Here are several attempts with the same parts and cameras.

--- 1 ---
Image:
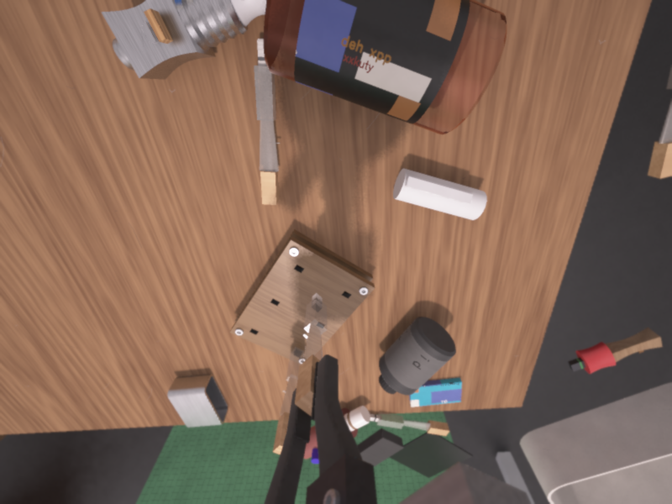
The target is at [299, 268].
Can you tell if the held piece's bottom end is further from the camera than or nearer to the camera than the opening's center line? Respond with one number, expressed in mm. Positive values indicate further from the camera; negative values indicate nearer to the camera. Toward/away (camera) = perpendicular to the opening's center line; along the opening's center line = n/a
+6.5

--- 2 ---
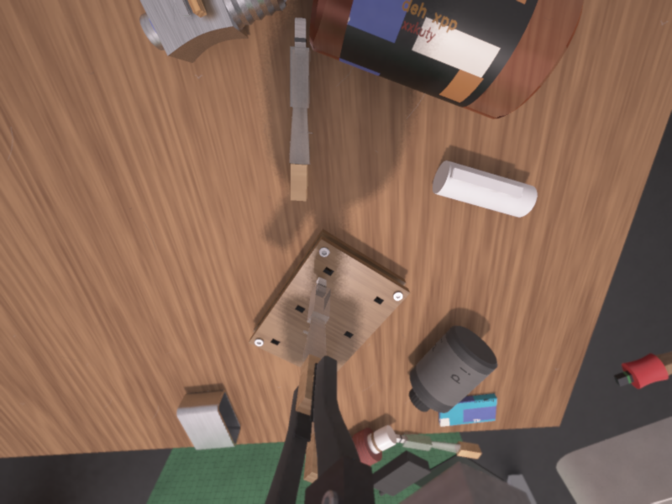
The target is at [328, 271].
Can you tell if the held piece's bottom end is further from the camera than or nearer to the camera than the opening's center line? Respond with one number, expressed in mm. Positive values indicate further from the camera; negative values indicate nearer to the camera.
+5.3

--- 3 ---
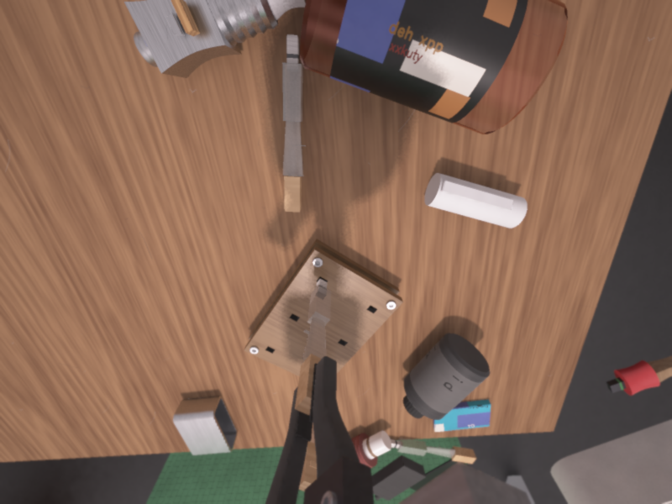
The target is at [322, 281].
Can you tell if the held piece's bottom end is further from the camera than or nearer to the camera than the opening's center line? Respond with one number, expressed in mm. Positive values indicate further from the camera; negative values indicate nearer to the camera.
0.0

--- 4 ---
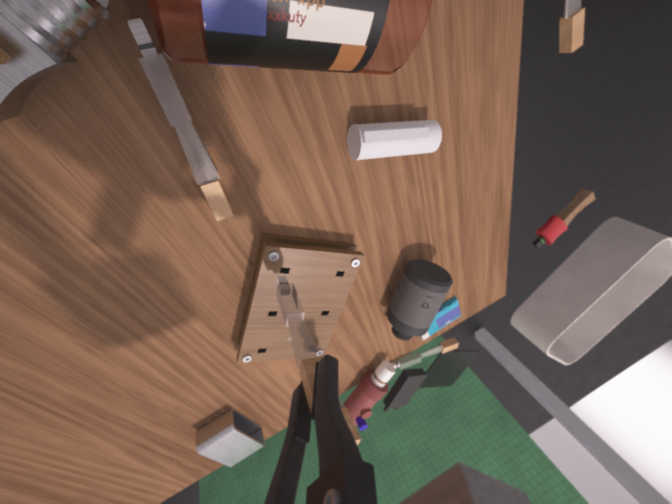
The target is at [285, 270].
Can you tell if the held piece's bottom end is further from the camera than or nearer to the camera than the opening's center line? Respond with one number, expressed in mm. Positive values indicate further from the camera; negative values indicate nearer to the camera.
+0.3

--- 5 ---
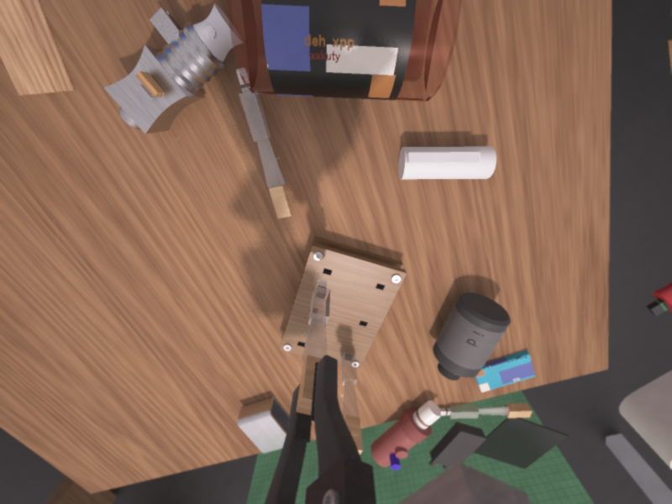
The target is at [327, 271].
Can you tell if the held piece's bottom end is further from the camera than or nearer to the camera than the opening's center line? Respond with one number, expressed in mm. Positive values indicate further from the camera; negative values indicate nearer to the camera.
-3.3

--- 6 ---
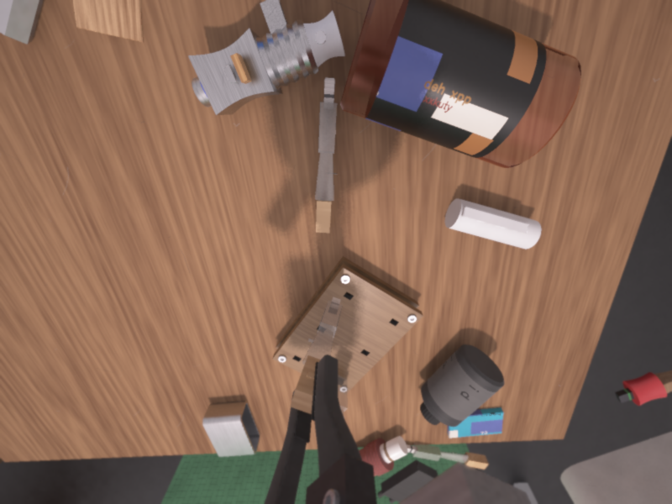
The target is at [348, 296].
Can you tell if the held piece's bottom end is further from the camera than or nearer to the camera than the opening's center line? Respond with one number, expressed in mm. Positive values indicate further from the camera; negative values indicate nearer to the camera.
-4.1
